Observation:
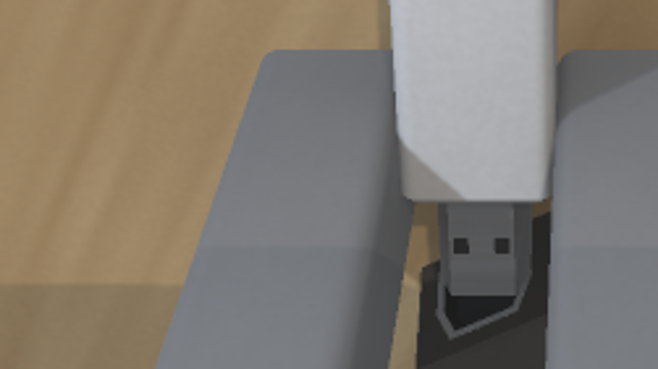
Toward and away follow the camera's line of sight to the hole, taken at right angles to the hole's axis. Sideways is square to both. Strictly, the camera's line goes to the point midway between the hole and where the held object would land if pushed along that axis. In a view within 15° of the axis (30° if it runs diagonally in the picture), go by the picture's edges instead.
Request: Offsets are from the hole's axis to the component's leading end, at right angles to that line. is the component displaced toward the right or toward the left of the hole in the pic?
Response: toward the right
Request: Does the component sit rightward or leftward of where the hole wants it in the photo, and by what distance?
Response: Rightward, 1 mm
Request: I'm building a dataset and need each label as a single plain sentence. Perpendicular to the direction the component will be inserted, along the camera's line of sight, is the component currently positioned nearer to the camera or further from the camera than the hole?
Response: It is positioned nearer to the camera.
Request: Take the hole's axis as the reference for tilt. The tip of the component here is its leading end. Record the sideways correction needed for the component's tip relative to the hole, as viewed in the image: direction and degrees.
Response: Right, 25.5°
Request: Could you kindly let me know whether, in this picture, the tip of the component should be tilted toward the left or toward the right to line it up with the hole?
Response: The tip should be tilted toward the right.
